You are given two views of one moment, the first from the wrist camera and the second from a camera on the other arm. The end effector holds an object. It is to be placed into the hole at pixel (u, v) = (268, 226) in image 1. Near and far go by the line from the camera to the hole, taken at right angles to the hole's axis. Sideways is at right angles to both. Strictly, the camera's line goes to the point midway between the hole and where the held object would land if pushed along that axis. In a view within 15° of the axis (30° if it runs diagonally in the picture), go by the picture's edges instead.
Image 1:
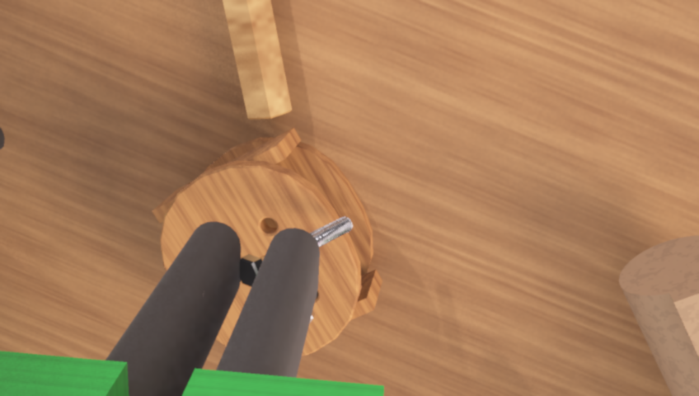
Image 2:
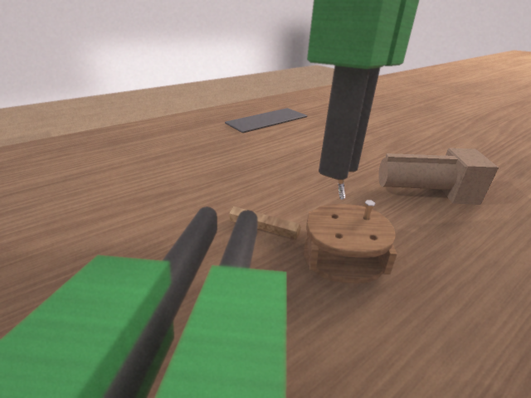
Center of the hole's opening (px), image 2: (334, 216)
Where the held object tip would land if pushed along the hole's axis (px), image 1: (348, 219)
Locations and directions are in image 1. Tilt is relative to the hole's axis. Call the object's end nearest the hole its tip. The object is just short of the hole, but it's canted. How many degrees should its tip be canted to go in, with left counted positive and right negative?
+23.3°
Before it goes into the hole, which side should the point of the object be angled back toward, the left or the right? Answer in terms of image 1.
It should be angled back toward the left.
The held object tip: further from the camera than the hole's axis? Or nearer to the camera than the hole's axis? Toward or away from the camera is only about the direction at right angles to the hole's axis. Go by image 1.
Nearer
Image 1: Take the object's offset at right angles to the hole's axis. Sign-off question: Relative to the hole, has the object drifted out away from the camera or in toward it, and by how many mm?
In toward the camera, 10 mm
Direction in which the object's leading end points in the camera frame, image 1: [0.59, -0.28, 0.76]
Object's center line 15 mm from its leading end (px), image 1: (293, 250)
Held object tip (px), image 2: (342, 197)
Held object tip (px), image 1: (346, 224)
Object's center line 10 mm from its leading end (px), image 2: (341, 186)
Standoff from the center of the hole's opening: 2 mm
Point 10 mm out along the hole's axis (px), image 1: (253, 247)
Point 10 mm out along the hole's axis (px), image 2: (337, 200)
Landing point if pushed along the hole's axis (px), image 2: (341, 200)
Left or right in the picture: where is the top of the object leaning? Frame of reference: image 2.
Left
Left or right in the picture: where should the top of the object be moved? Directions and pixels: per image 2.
Right
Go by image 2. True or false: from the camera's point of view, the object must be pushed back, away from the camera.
False
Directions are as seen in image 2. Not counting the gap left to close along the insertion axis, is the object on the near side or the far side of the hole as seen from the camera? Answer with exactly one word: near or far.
far
